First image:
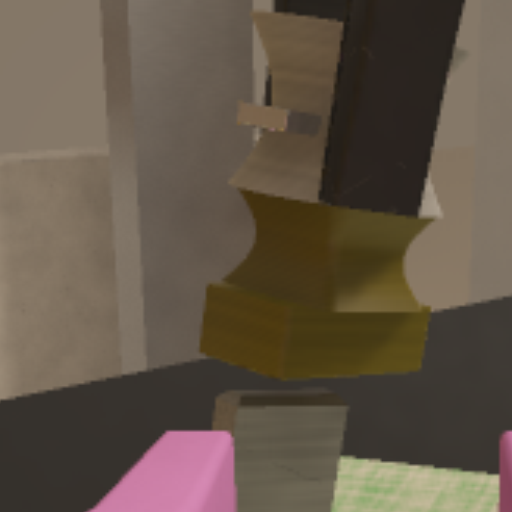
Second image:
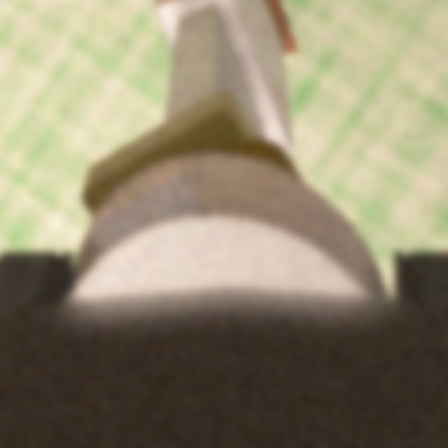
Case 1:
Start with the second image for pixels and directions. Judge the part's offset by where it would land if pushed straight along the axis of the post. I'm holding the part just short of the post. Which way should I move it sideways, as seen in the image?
Left.

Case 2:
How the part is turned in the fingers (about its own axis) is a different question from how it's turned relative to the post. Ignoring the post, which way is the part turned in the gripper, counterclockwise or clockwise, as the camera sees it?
It's turned counterclockwise in the gripper.

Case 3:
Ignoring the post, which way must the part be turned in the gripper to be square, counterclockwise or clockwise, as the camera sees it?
It must be turned clockwise in the gripper.

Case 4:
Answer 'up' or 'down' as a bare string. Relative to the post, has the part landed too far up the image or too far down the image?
down

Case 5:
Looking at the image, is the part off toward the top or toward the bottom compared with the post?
It's off toward the bottom of the image.

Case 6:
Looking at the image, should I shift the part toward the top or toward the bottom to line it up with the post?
Shift it toward the top of the image.

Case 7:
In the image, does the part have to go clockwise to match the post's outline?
Yes.

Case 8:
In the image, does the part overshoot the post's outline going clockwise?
No.

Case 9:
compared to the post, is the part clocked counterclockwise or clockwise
counterclockwise
